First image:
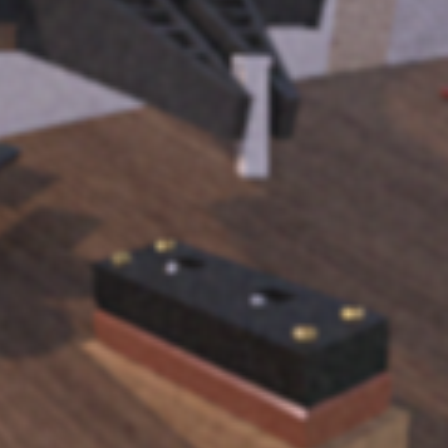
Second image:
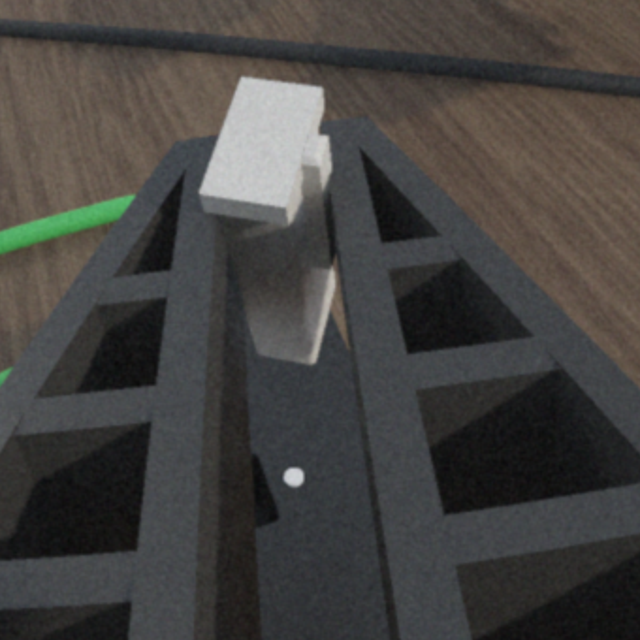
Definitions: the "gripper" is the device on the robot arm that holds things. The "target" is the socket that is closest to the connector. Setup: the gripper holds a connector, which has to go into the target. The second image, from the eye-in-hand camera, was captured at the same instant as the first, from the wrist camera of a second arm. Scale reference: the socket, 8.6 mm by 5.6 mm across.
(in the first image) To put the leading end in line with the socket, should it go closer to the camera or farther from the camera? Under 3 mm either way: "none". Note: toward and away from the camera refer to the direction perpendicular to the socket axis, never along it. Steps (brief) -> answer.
The first image: leading end at (253, 175), socket at (275, 294)
The second image: leading end at (296, 318), socket at (243, 492)
Let g be the gap along the axis, d the offset away from the first image's camera, and s the offset to the right in the first image
s ≈ -4.1 mm
In the first image it looks 24.7 mm out along the axis: 0.93 g + 0.37 d = 24.7
In the second image it looks 14.0 mm out along the axis: 0.43 g - 0.78 d + 0.45 s = 14.0
Solving: g = 28.4 mm, d = -4.7 mm
So: farther

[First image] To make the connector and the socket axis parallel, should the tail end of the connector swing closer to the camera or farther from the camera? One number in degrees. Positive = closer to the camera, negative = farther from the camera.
9

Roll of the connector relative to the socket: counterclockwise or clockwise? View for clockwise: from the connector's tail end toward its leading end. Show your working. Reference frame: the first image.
Across its leading end, its midline runs from (241, 175) to (265, 175)
Matched to the socket, that would run from (243, 176) to (262, 174)
So it's rolled about 32° clockwise
So: clockwise

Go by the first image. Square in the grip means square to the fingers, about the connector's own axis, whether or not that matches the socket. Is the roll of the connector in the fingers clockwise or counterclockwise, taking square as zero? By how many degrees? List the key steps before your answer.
Across its leading end, its midline runs from (241, 175) to (265, 175)
Square in the fingers, that would run from (242, 175) to (263, 174)
So it's rolled about 19° clockwise
So: 19° clockwise
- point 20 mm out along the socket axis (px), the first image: (273, 207)
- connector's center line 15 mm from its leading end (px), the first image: (253, 102)
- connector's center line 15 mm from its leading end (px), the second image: (277, 220)
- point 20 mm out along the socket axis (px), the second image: (234, 396)
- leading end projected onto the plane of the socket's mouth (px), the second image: (295, 472)
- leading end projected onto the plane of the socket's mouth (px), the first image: (257, 303)

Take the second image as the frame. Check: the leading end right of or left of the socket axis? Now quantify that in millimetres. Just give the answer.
5.6 mm right

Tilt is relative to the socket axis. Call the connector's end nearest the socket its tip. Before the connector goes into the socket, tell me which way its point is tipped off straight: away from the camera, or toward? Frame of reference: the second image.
Away

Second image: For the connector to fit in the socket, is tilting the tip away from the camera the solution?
No
